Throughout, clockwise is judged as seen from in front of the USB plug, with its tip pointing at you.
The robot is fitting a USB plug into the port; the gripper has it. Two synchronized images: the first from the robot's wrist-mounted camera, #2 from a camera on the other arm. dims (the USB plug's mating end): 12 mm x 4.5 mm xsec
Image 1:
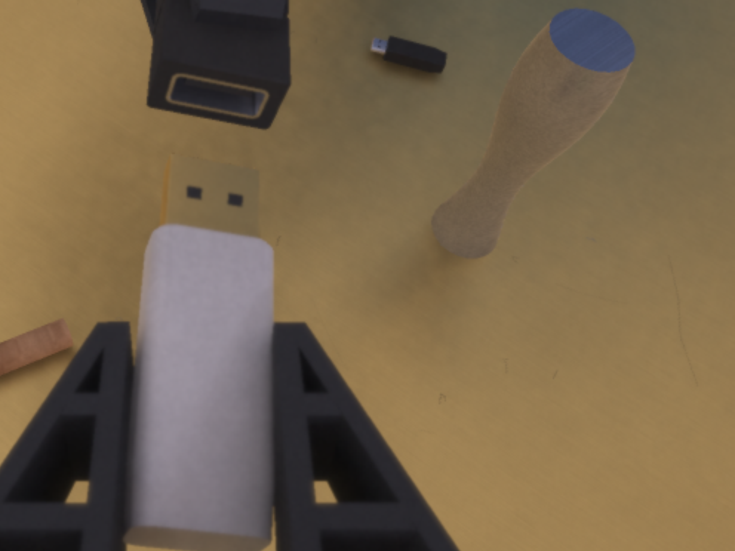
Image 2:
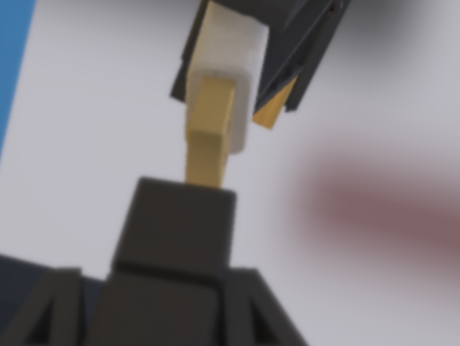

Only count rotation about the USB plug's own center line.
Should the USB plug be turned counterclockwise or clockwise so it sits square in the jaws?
clockwise
